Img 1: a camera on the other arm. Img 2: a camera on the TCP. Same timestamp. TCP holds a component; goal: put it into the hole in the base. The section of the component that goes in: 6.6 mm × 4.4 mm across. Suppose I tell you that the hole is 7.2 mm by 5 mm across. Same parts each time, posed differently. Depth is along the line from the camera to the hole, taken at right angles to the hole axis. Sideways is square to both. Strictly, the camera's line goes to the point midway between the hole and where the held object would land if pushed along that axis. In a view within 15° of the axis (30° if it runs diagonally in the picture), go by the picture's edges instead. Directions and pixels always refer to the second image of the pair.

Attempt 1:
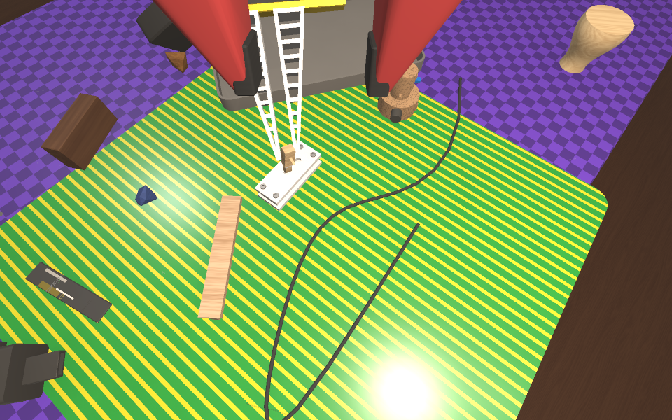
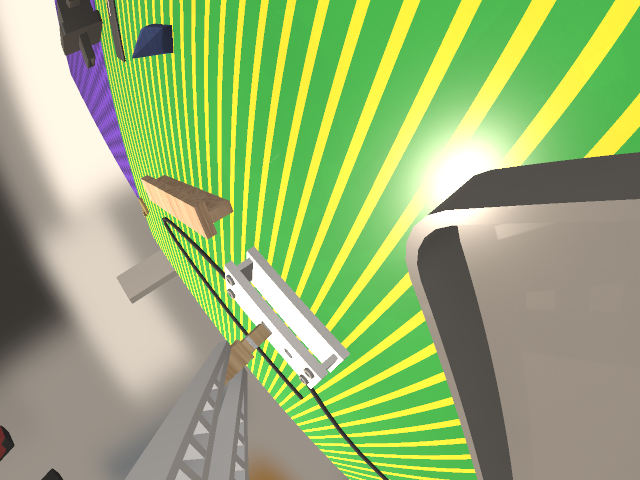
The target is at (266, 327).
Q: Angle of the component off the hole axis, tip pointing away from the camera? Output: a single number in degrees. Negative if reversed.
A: -4
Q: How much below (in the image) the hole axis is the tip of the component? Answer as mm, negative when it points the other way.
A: 0.1
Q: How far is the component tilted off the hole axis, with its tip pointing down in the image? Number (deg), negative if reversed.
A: -7
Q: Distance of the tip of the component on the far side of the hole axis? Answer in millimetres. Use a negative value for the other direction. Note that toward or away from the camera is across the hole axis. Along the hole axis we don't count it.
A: -0.3
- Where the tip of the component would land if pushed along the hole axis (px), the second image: (266, 327)

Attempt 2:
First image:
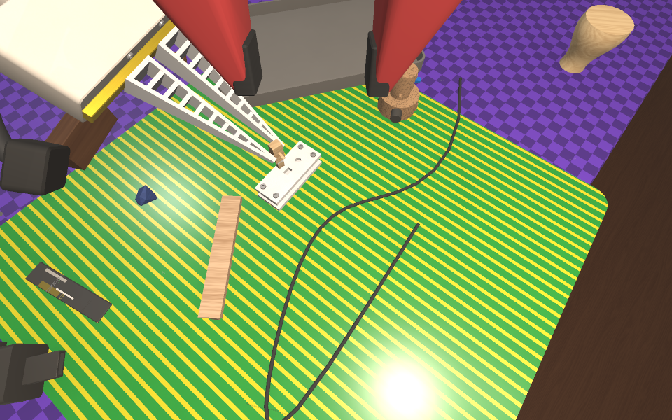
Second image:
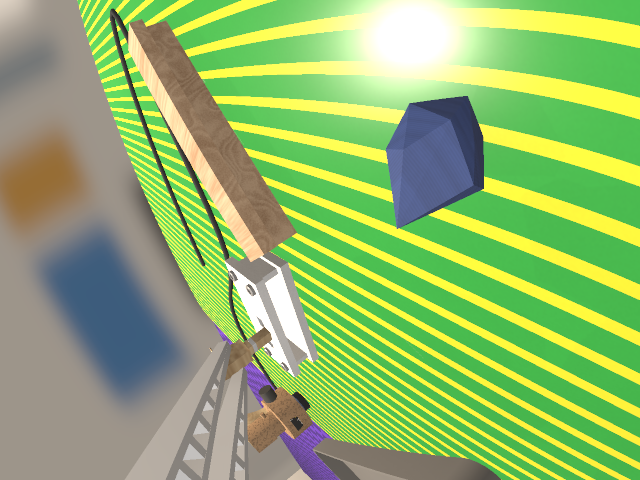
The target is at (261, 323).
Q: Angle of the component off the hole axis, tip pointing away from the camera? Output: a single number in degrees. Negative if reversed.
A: 0
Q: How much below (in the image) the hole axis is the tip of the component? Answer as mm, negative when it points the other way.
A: 5.7
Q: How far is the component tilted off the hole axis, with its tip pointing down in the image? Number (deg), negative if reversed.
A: 0
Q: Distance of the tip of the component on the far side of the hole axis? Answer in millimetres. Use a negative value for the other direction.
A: -5.8
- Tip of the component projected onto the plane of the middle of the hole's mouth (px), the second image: (270, 331)

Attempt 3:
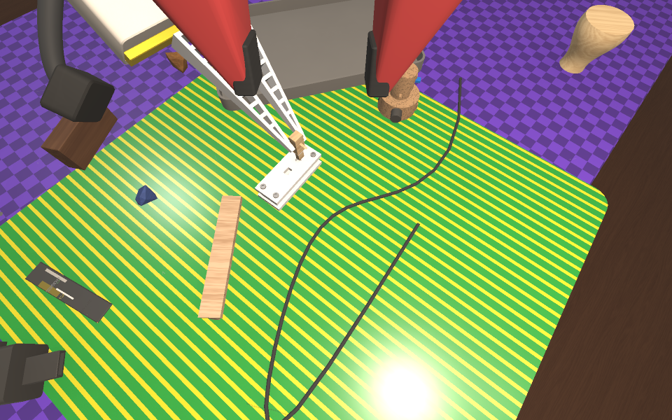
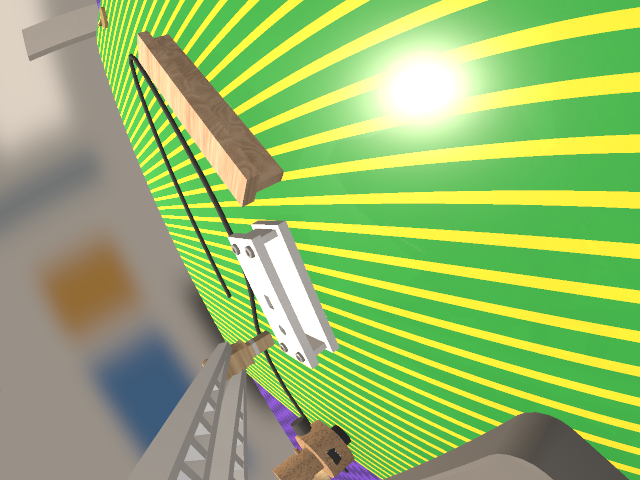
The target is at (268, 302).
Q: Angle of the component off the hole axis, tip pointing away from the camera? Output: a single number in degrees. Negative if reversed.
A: 1
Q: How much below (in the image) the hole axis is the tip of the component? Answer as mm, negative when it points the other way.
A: 13.3
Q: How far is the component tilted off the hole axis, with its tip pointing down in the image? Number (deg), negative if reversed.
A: 3
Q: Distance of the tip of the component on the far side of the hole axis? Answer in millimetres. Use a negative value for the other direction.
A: 9.4
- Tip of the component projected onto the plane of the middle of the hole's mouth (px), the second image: (280, 330)

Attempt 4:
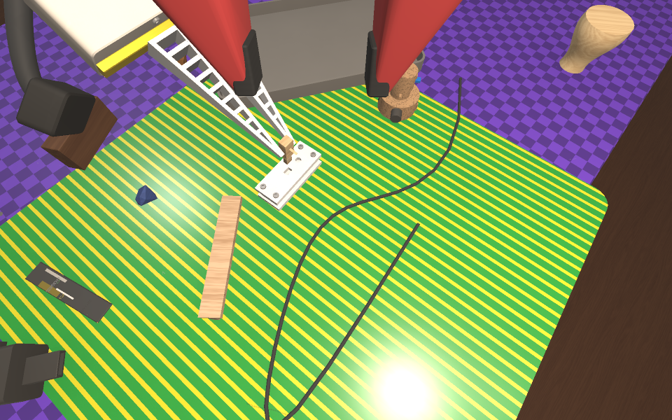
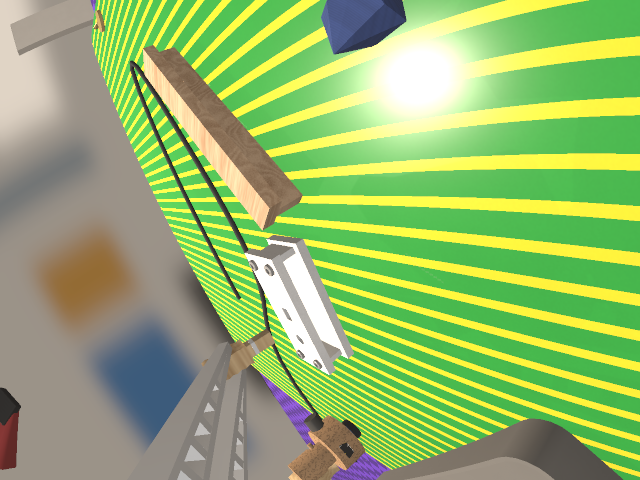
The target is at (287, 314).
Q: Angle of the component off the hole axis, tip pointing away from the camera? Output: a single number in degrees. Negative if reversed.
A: -5
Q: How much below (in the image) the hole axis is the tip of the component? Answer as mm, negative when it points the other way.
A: 3.2
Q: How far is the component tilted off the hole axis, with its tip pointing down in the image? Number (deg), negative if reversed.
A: 4
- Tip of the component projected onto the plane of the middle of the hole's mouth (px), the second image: (290, 320)
